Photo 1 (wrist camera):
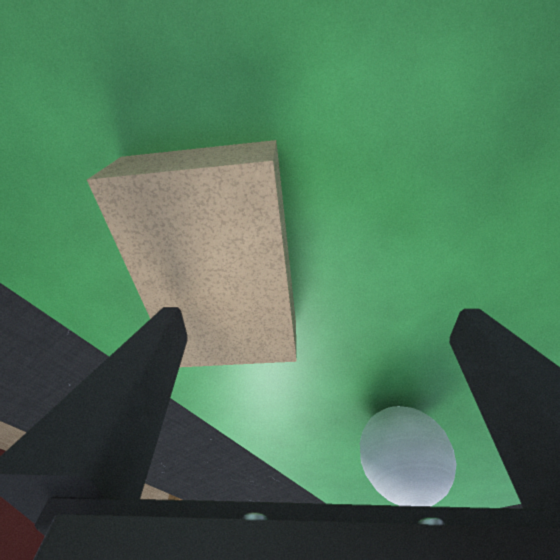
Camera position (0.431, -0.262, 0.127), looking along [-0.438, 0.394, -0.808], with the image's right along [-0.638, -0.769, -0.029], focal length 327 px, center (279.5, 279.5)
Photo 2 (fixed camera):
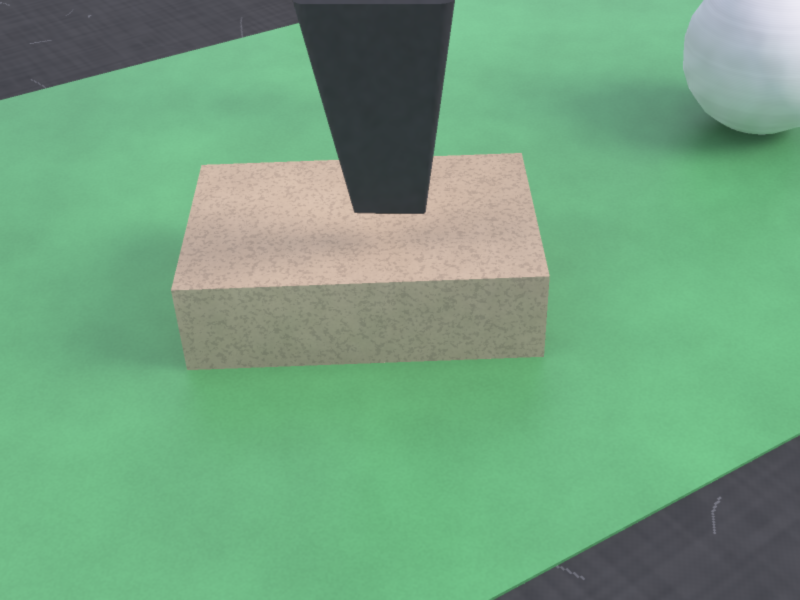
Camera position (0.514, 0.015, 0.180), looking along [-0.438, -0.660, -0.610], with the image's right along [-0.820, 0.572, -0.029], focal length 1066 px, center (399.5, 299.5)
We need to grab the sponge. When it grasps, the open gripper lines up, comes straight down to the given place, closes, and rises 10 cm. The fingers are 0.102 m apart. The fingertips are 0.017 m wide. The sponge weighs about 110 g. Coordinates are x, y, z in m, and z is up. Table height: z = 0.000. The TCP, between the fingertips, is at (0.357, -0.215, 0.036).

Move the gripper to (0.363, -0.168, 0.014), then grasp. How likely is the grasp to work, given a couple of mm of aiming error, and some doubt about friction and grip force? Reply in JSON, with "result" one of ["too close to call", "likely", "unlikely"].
{"result": "likely"}
